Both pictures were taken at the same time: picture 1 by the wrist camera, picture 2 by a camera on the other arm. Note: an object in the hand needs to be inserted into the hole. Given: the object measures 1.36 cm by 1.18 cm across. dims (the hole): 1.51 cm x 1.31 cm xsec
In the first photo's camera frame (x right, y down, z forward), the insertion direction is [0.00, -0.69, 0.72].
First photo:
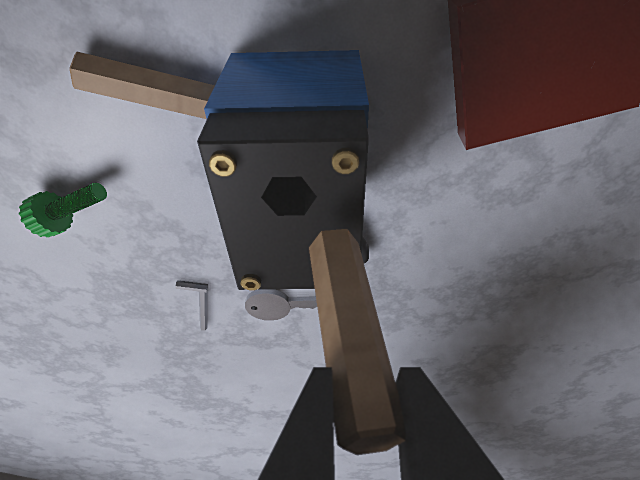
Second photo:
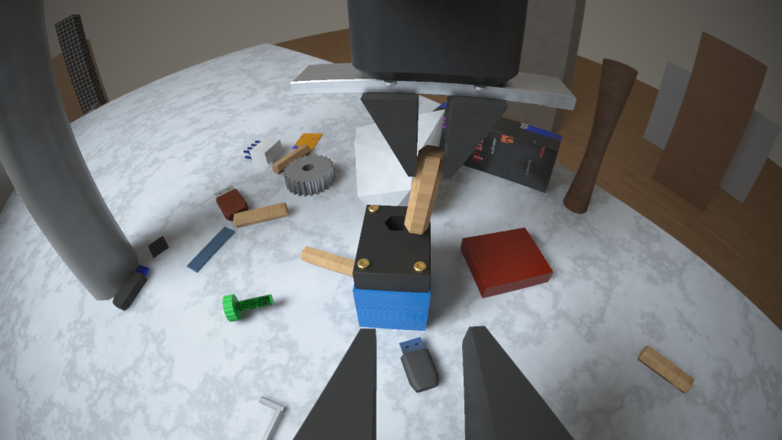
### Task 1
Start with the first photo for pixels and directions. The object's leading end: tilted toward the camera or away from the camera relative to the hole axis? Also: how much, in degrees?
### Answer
Toward, 1 degree
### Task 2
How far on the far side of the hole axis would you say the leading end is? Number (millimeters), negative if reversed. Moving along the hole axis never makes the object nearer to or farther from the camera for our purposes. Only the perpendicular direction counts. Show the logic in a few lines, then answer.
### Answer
The first photo: leading end at (333, 243), hole at (288, 197)
The second photo: leading end at (415, 227), hole at (396, 223)
Let g be the gap along the axis, d the offset away from the first photo's camera, and s the offset to the right in the first photo
s ≈ 12.4 mm
In the first photo it looks 11.1 mm out along the axis: 0.62 g + 0.78 d - 0.07 s = 11.1
In the second photo it looks -2.4 mm out along the axis: 0.73 g - 0.67 d - 0.1 s = -2.4
Solving: g = 7.2 mm, d = 9.6 mm
Final answer: 9.6
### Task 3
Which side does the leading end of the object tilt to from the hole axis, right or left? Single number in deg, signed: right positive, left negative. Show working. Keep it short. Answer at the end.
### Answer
Leading end at (333, 243)
50 mm back along its center line: (372, 436)
If it were straight, that would be at (338, 436)
The difference has a component of 35.3 px right
At about 5.43 px/mm, that's 35.3 / 5.43 = 6.5 mm
Its back end leans asin(6.5 / 50) = 7° that way, so its leading end points left
Final answer: -7
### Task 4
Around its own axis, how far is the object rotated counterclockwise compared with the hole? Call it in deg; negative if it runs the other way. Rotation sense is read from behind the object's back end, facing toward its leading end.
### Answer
-1
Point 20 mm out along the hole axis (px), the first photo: (283, 250)
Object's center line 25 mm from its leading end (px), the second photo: (423, 193)
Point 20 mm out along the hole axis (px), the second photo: (396, 197)
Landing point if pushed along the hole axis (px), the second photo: (415, 236)
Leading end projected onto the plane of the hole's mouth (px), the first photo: (332, 225)
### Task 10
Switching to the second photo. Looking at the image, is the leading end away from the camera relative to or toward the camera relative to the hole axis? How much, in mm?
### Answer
Toward, 10.9 mm
